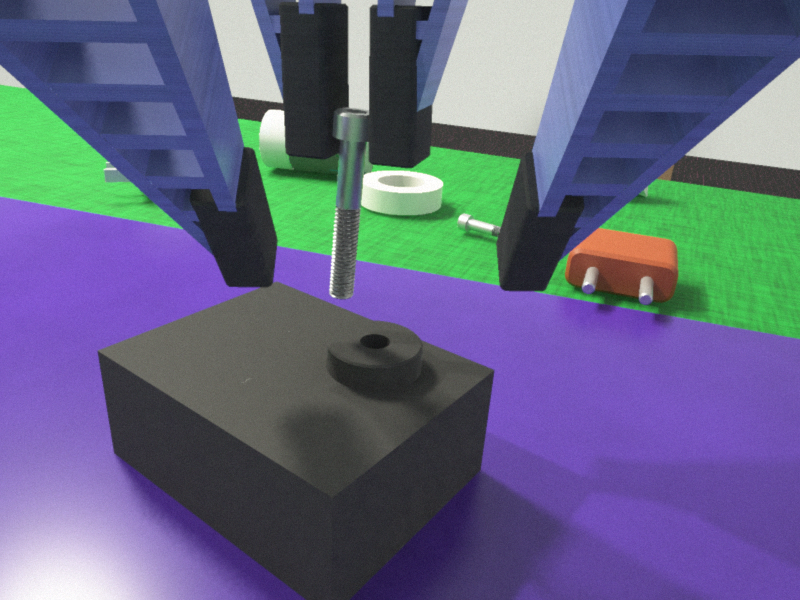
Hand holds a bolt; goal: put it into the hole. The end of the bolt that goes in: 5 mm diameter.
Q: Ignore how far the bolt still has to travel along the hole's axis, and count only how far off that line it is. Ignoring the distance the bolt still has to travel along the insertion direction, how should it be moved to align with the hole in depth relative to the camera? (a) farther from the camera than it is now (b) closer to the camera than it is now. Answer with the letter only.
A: b
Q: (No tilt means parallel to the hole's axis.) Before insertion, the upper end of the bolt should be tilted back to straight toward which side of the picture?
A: Left
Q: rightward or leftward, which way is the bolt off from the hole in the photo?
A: leftward
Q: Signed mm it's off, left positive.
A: 7 mm
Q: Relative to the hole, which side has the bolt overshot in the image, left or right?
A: Left
